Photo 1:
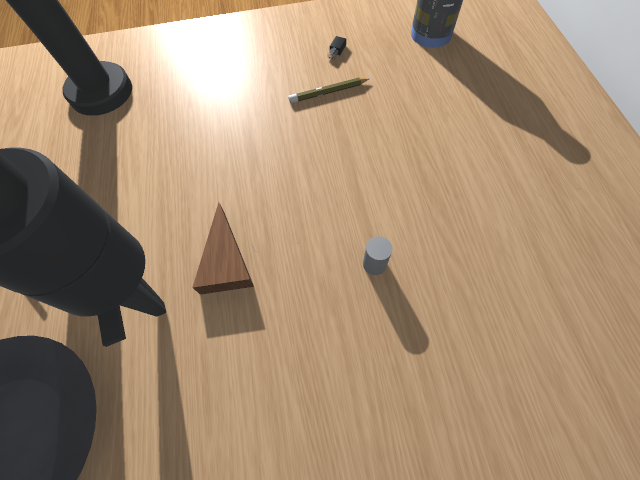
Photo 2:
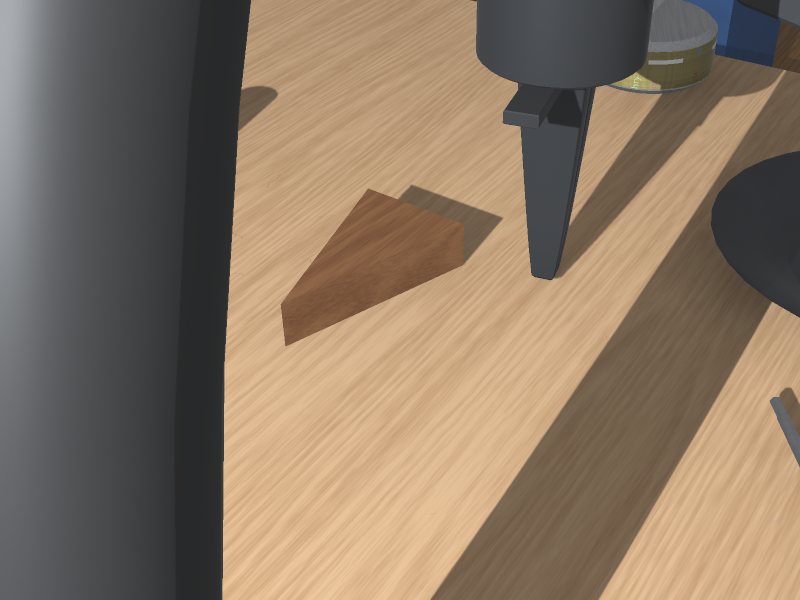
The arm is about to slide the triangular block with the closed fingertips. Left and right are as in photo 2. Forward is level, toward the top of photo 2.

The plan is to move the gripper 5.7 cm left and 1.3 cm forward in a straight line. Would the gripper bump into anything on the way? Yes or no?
Yes
